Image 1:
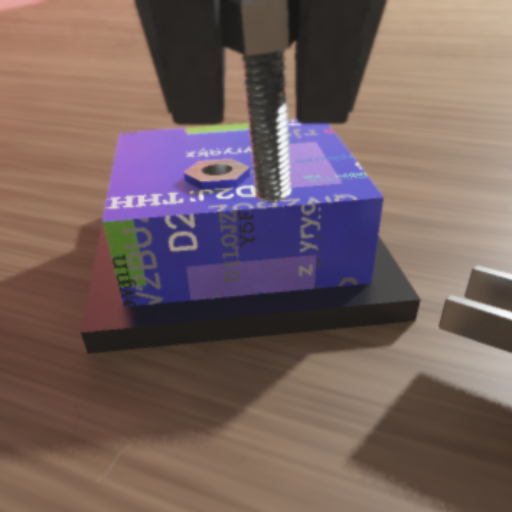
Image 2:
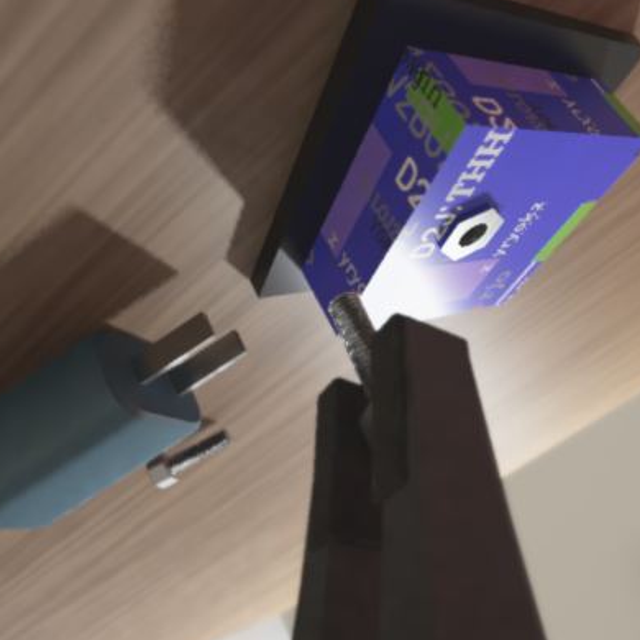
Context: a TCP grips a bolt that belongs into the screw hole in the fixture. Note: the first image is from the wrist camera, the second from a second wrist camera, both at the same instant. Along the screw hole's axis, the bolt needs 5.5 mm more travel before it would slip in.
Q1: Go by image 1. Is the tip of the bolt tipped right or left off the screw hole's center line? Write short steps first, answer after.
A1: Tip at x=272, y=193
20 mm back along its center line: x=262, y=49
If it were straight, that would be at x=271, y=41
The difference has a component of 10.2 px left
At about 7.49 px/mm, that's 10.2 / 7.49 = 1.4 mm
Its rear end leans asin(1.4 / 20) = 4° that way, so its tip points right
Final answer: right

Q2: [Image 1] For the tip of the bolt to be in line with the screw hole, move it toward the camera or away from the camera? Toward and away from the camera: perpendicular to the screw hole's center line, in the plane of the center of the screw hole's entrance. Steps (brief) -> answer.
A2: Image 1: tip at x=272, y=193, screw hole at x=216, y=169
Image 2: tip at x=344, y=302, screw hole at x=472, y=235
Let g be the gap along the axis, d the offset away from image 1's camera, and s the offset to the right in image 1
s ≈ 10.1 mm
In image 1 it looks -4.0 mm out along the axis: 0.95 g + 0.32 d - 0.01 s = -4.0
In image 2 it looks -23.3 mm across the axis (right is positive): 0.52 d - 0.86 s = -23.3
Solving: g = 5.4 mm, d = -28.1 mm
Final answer: away

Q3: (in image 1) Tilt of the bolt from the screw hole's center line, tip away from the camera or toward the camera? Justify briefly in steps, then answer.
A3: If it were straight, the bolt would be seen about 69° from end-on
It's seen about 60° from end-on
Its rear end leans 69 - 60 = 9° toward the camera, so its tip points away from the camera
Final answer: away
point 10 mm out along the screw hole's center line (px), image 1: x=212, y=115
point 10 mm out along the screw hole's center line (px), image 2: x=500, y=275
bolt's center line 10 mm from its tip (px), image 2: x=365, y=349
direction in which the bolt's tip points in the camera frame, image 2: [-0.38, -0.79, 0.49]
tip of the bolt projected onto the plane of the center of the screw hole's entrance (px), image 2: x=330, y=277
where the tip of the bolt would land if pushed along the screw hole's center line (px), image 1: x=273, y=226
